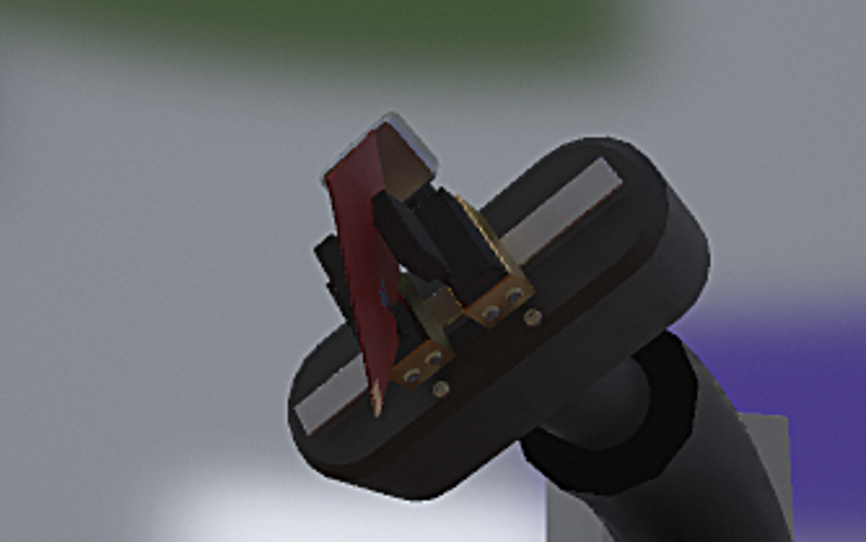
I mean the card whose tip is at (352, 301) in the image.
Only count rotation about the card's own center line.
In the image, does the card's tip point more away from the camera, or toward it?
toward

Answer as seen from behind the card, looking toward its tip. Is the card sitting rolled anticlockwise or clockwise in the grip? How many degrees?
31° anticlockwise
